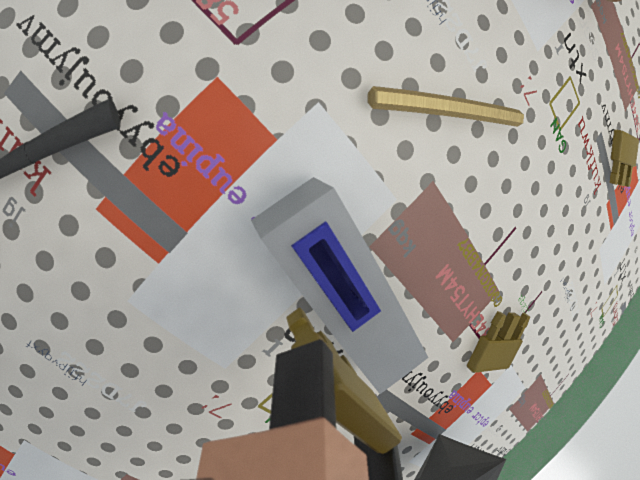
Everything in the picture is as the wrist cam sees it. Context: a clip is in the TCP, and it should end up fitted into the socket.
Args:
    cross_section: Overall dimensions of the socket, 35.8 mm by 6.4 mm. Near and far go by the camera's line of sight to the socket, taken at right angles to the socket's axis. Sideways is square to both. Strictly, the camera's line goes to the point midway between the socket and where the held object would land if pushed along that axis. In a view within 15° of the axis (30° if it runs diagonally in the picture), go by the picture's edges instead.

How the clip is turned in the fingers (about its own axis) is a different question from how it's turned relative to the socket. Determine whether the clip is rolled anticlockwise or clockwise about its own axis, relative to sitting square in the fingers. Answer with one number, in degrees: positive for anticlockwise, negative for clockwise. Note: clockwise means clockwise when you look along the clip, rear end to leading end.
4

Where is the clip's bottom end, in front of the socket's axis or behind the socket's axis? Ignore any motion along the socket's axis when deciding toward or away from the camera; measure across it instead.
behind

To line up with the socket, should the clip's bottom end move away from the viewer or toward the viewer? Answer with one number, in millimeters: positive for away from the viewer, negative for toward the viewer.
-10

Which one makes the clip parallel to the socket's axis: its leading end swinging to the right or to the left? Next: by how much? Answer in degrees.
left, 2 degrees

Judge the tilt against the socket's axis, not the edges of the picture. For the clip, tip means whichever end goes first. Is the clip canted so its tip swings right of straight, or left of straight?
Right
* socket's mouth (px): (341, 282)
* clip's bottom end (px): (318, 340)
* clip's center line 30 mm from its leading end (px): (351, 401)
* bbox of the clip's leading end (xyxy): [285, 306, 347, 368]

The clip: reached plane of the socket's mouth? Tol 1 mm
no
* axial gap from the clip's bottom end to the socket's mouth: 6 mm
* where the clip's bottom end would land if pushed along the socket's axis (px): (313, 330)
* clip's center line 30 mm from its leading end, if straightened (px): (353, 398)
